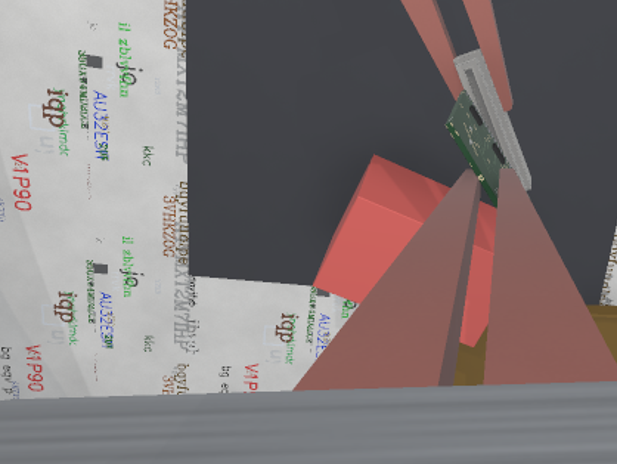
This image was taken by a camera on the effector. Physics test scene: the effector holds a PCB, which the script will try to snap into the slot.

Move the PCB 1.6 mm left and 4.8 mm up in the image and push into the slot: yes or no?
No. Roll the PCB 10° clockwise, as seen from its back end. Then make that move, and slide it straight in.
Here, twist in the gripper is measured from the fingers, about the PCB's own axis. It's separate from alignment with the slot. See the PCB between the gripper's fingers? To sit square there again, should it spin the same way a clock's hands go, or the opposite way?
It should spin the same way as a clock's hands, by 29°.
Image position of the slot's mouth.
(491, 131)
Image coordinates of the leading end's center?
(496, 146)
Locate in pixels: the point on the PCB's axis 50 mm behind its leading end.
(491, 194)
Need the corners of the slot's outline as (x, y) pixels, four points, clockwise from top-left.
(464, 70), (471, 67), (517, 190), (511, 193)
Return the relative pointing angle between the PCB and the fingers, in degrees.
0°
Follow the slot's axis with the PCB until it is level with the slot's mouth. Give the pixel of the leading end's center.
(496, 145)
